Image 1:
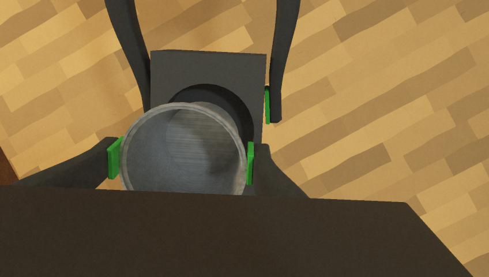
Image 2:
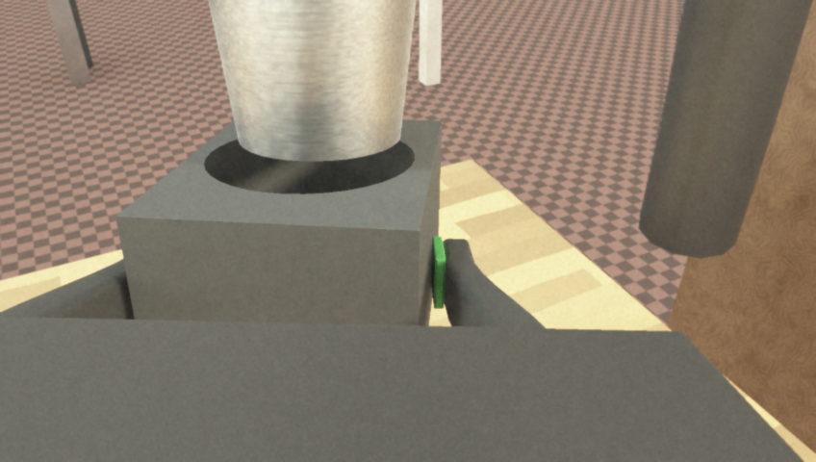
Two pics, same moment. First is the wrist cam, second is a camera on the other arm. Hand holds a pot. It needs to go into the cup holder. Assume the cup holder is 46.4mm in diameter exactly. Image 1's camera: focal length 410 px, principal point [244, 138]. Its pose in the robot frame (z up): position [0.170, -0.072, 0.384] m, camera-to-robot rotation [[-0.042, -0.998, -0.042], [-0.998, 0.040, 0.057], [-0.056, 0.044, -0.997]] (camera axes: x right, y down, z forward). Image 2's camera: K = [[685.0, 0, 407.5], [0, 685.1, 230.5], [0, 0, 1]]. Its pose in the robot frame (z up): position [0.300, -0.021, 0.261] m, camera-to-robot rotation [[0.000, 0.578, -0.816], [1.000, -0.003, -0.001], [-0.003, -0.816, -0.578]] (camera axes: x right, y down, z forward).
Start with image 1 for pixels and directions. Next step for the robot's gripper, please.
It's lined up and straight, so push it straight in.
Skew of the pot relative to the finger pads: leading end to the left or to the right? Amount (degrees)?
3.0 deg right
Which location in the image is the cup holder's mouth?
[206, 131]
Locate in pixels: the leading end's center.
[201, 139]
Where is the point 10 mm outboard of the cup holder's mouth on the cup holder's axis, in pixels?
[203, 136]
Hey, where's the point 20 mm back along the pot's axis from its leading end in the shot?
[194, 149]
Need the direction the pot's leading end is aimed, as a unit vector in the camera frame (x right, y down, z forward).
[0.06, -0.23, 0.97]
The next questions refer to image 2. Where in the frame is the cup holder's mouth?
[311, 156]
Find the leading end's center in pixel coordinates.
[320, 135]
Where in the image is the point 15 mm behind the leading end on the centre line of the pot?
[317, 68]
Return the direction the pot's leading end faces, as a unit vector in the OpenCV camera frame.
[-0.01, 0.91, 0.41]
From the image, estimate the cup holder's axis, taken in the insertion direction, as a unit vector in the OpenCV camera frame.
[-0.01, 0.91, 0.42]
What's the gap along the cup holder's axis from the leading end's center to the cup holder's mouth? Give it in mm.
4.0 mm
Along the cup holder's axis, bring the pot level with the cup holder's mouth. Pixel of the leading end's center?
[321, 152]
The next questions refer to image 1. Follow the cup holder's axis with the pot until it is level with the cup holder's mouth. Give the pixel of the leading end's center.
[202, 137]
